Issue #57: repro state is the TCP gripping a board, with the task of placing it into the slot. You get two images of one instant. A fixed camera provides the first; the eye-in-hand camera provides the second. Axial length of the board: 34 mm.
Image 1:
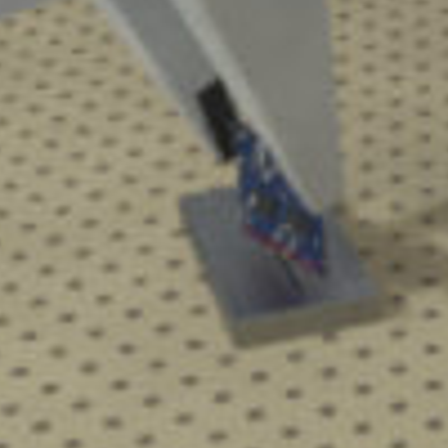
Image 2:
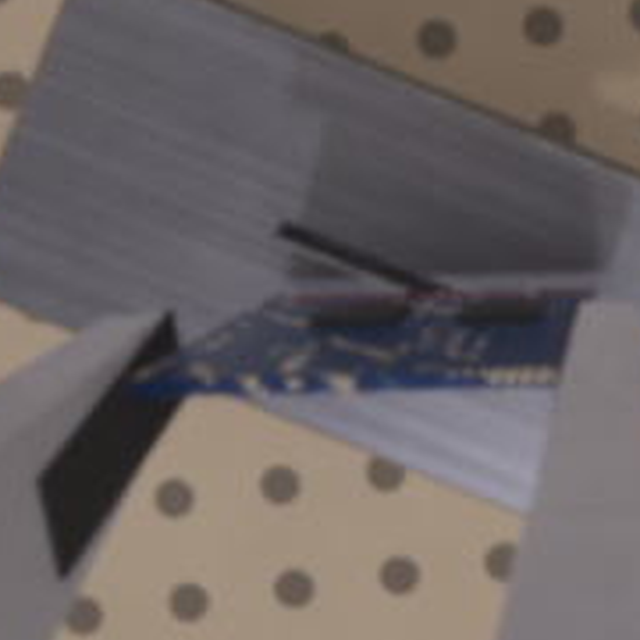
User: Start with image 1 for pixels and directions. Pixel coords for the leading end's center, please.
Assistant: (284, 254)
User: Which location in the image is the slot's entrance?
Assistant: (283, 261)
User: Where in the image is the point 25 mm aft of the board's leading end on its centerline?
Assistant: (276, 171)
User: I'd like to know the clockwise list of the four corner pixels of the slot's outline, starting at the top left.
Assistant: (265, 232), (272, 231), (302, 291), (295, 293)
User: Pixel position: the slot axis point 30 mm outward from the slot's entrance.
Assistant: (274, 162)
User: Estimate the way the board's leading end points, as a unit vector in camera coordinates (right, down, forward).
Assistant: [0.03, 0.88, 0.48]
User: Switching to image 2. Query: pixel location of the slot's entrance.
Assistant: (430, 291)
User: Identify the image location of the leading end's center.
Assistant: (435, 298)
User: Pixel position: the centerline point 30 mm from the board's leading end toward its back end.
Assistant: (358, 370)
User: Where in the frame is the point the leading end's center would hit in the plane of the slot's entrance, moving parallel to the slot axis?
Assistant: (441, 293)
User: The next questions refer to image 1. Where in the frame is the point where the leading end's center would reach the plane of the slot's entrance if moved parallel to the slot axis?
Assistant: (285, 263)
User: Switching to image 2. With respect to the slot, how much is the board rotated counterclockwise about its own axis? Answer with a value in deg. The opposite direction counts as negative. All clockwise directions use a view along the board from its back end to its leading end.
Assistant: 24
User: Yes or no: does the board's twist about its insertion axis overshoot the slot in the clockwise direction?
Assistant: No
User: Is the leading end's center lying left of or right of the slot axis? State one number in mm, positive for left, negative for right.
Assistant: -1.2
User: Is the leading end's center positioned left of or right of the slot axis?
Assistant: right
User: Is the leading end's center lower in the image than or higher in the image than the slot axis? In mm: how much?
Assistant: lower, 0.2 mm
